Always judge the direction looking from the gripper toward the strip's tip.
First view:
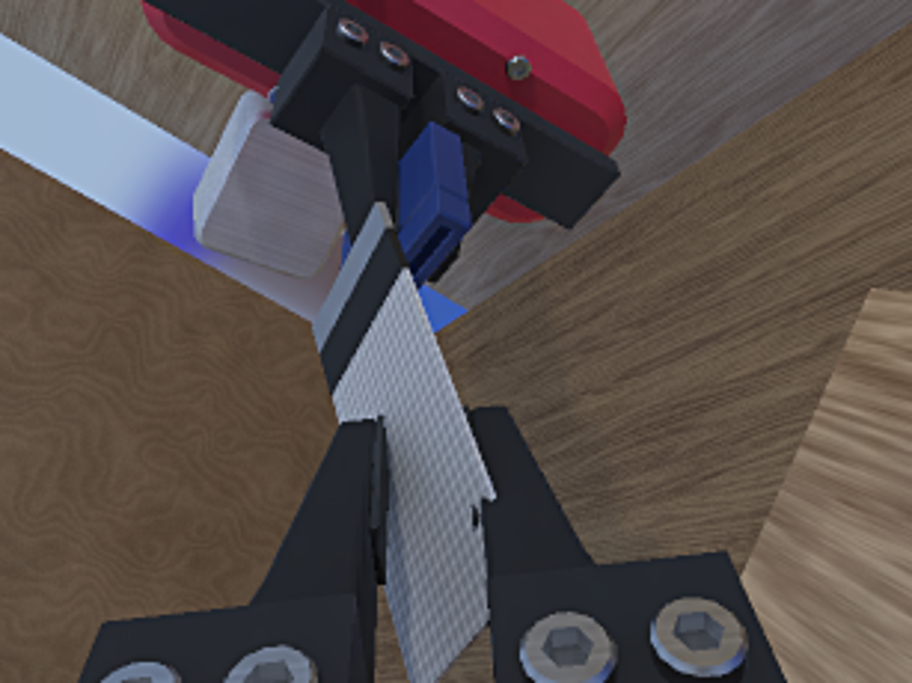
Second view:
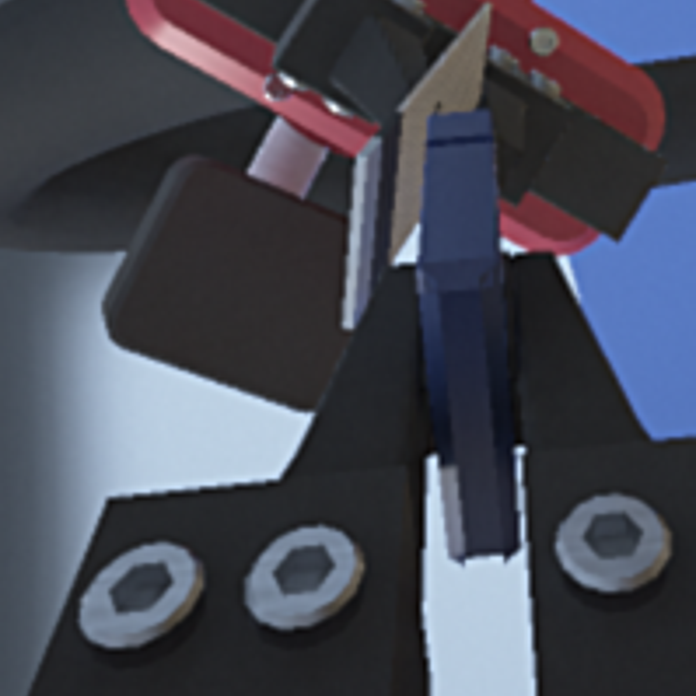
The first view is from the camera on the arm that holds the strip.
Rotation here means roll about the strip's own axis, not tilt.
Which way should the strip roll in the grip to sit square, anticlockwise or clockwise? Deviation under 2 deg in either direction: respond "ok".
anticlockwise
